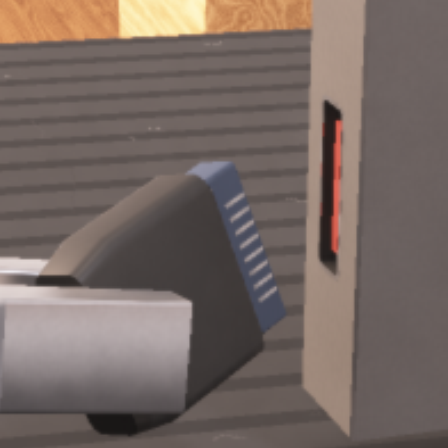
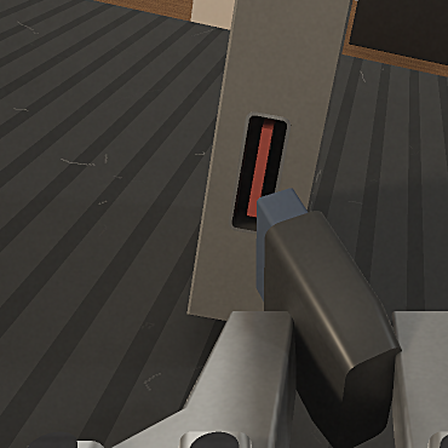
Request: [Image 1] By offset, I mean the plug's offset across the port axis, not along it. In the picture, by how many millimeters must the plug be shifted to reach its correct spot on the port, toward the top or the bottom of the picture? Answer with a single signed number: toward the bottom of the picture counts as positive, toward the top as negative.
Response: -5.2 mm
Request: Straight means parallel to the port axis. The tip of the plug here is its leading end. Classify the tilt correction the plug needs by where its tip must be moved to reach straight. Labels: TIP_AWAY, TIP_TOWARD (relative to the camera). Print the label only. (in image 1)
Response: TIP_TOWARD
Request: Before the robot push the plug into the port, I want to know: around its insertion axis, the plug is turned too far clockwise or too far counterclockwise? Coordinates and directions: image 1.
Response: Too far counterclockwise
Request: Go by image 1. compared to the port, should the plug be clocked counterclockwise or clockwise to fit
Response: clockwise
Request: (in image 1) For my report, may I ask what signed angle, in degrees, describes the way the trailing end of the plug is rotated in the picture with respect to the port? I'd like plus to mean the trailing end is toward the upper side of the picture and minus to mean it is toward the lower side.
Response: -22°
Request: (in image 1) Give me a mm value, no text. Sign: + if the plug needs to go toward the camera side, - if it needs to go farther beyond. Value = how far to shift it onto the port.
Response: -2.9
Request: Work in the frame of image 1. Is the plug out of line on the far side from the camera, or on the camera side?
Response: On the camera side, 2.9 mm.
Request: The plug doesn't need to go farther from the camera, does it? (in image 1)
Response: Yes, it does.
